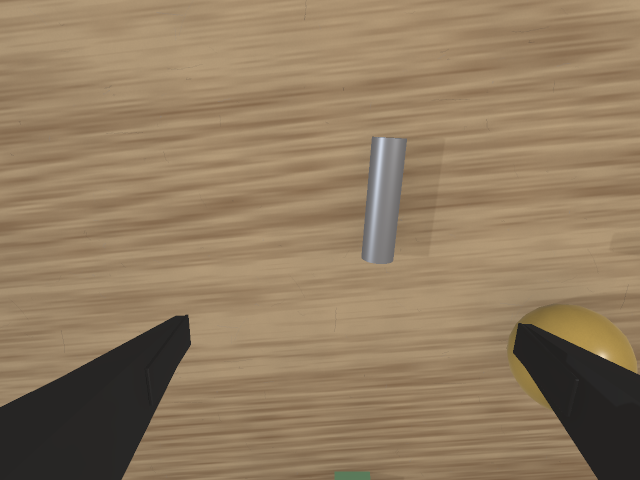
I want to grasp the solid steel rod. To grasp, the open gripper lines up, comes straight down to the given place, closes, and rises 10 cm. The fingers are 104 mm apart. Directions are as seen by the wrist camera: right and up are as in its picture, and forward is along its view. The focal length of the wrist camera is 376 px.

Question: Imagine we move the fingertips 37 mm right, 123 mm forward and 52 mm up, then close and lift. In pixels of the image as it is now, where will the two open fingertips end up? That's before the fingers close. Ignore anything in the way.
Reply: [312, 204] and [473, 208]

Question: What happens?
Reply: It's held firmly, and lifts cleanly.

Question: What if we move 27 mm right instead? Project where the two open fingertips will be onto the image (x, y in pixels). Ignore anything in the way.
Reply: [273, 329] and [598, 337]

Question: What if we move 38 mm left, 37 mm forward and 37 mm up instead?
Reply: [129, 219] and [377, 224]

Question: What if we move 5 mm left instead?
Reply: [175, 329] and [500, 337]
